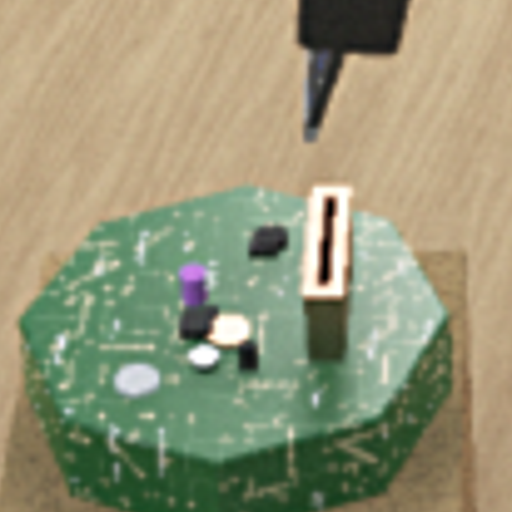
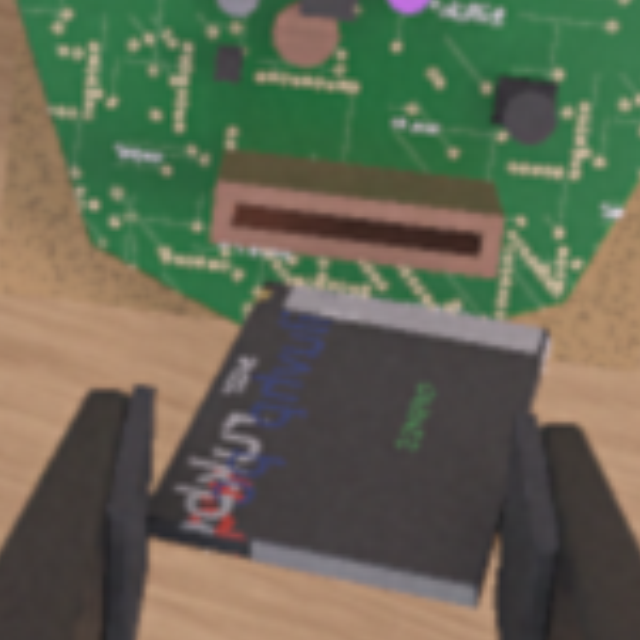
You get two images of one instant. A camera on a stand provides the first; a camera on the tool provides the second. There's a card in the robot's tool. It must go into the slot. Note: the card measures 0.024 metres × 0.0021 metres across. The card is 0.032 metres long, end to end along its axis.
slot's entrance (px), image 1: [327, 240]
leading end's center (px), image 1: [310, 85]
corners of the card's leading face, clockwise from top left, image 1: [305, 28], [318, 30], [315, 144], [302, 142]
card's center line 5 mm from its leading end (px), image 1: [317, 65]
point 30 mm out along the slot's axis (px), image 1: [317, 91]
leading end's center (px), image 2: [405, 313]
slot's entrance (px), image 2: [356, 229]
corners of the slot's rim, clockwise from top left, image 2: [233, 201], [483, 232], [480, 258], [230, 227]
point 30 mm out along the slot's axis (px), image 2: [360, 330]
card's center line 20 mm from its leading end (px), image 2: [347, 457]
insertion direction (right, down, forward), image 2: [0.04, -0.17, 0.99]
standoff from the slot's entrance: 28.6 mm
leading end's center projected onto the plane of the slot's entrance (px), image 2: [395, 220]
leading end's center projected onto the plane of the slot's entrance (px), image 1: [319, 226]

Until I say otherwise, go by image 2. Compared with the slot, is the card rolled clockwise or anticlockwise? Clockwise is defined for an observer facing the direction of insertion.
anticlockwise

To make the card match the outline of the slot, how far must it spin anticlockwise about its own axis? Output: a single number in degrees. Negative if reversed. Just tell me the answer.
-3

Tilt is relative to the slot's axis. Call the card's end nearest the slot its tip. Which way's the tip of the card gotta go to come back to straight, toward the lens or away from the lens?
Away

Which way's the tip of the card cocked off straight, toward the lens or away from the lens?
Toward

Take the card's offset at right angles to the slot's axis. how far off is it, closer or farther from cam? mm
closer, 0.7 mm

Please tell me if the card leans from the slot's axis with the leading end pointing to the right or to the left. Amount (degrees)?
15° right

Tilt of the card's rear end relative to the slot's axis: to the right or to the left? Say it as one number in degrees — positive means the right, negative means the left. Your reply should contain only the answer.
-15

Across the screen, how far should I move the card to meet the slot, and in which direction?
3.8 mm to the left

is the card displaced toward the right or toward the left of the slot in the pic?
toward the right

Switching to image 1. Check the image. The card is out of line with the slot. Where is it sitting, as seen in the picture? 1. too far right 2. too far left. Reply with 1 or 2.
2

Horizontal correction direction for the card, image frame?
right
